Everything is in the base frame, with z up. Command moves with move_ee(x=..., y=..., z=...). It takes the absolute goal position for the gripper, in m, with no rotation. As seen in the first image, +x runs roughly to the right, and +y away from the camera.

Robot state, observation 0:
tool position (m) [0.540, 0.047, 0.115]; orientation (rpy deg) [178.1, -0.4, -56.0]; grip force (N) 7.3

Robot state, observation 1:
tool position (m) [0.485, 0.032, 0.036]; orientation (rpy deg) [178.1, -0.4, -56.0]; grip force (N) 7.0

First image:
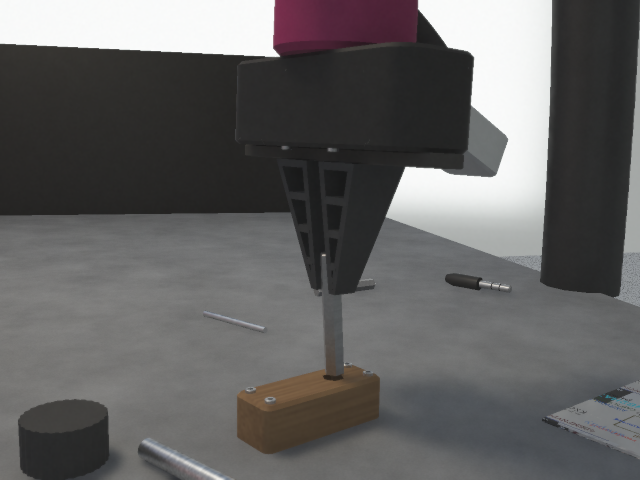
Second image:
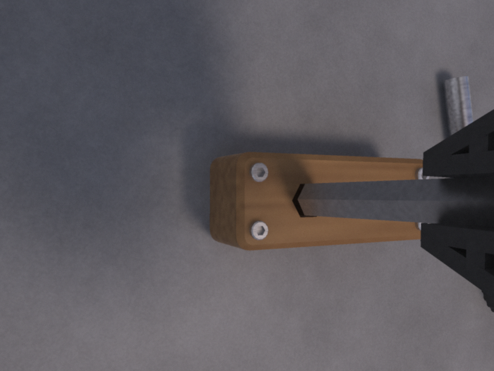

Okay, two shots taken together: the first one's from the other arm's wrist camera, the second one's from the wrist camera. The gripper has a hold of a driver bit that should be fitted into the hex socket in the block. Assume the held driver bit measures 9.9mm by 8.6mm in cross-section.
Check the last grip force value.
7.0 N
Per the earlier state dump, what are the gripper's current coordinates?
[0.485, 0.032, 0.036]
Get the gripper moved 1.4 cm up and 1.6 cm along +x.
move_ee(x=0.501, y=0.032, z=0.050)
